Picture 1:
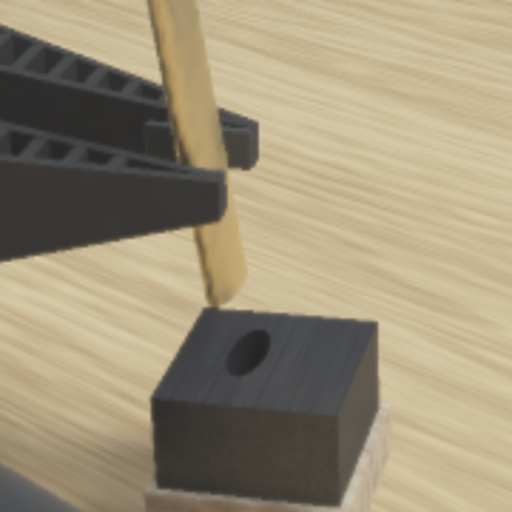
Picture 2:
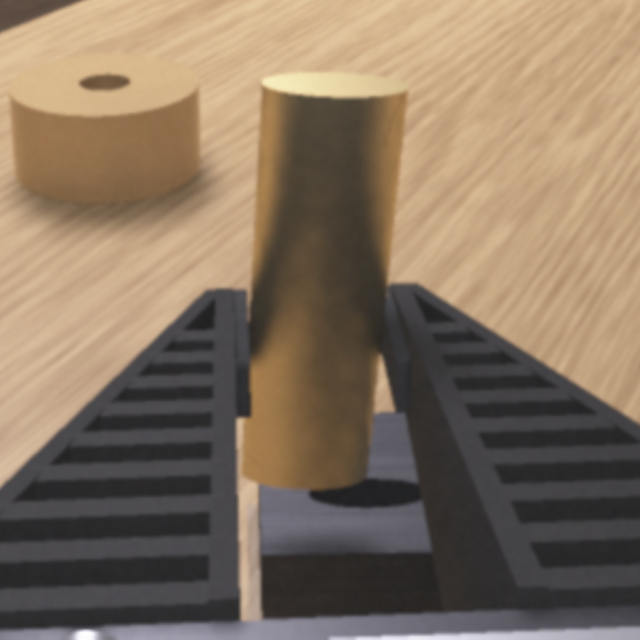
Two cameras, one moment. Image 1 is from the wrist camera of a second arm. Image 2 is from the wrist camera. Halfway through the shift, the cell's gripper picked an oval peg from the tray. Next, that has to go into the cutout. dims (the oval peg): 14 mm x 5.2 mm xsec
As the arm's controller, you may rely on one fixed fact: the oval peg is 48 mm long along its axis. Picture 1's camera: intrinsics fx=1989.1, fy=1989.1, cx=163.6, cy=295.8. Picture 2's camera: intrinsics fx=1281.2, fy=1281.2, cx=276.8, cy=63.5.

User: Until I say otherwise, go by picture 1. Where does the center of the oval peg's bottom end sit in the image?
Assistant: [226, 283]
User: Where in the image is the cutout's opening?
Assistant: [248, 352]
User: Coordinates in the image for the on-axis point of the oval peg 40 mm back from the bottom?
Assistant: [176, 26]
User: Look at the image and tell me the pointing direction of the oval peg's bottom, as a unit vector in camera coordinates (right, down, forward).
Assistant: [0.18, 0.87, 0.45]
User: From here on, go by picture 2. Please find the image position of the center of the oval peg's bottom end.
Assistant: [304, 472]
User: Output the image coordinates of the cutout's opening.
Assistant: [369, 493]
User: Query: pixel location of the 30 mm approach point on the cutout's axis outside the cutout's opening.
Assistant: [375, 259]
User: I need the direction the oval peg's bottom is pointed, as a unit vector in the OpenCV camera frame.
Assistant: [-0.05, 0.91, 0.42]
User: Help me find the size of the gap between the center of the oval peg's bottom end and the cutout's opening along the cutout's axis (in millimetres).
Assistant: 6.6 mm
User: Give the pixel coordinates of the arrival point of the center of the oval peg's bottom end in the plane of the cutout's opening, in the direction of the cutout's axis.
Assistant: [304, 522]
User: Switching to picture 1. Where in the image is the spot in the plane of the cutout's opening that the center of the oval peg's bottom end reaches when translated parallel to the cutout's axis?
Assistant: [228, 324]
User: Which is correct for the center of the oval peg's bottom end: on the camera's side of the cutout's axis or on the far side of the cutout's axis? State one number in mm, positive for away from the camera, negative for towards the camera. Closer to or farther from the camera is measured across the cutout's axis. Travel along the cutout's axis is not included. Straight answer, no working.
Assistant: +8.9
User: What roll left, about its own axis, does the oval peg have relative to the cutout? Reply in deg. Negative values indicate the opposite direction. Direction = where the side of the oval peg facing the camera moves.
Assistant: -1
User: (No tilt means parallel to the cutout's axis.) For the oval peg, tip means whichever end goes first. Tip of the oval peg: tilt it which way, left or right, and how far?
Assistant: 7° to the left
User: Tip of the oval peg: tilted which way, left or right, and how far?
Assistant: 7° to the right
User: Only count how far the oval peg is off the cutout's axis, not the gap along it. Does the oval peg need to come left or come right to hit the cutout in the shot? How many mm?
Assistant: Right, 2.7 mm
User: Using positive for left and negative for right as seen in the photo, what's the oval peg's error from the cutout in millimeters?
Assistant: +2.7 mm
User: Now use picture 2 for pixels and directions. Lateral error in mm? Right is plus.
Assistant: -7.3 mm
